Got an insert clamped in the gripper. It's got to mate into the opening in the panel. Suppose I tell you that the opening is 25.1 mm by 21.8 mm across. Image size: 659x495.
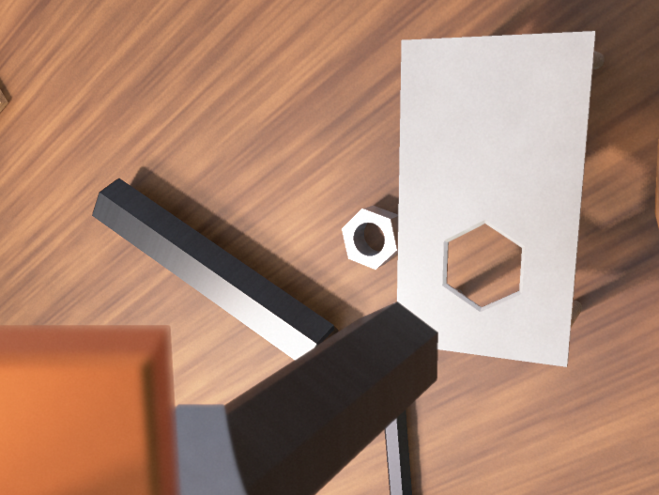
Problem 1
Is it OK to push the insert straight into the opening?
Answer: Not yet. Swing the insert's tail end 4.4 degrees right and 3.5 degrees up in the image, pivoting on its leading end. Shift the insert 1.8 mm right and 6.1 mm up in the image. Then slide it straight in.

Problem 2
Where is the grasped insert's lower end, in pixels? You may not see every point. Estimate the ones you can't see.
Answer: (399, 347)

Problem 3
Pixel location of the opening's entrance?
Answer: (482, 266)

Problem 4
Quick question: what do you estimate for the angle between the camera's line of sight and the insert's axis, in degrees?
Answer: 32.9

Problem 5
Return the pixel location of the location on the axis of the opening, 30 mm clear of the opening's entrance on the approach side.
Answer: (451, 289)

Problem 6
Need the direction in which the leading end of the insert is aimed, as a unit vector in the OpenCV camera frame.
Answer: [0.52, -0.31, 0.80]

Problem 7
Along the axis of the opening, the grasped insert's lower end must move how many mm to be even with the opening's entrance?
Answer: 62.2 mm

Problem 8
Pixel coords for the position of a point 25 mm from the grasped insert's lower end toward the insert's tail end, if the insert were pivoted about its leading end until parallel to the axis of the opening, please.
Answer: (354, 383)

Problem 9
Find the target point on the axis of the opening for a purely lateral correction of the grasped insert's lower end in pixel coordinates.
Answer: (407, 322)

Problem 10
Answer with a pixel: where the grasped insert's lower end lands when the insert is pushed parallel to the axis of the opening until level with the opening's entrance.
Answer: (475, 286)
